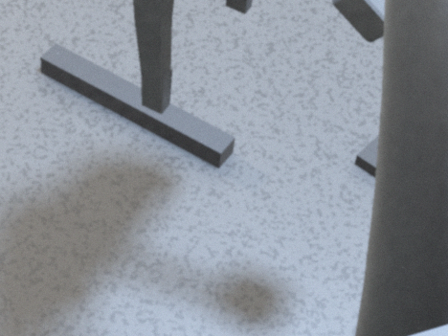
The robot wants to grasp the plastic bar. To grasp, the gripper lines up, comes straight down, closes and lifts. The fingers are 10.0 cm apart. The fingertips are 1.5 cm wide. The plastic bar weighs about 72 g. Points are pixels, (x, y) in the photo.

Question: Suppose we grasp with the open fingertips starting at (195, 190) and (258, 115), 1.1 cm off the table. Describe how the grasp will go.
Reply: It's held firmly, and lifts cleanly.
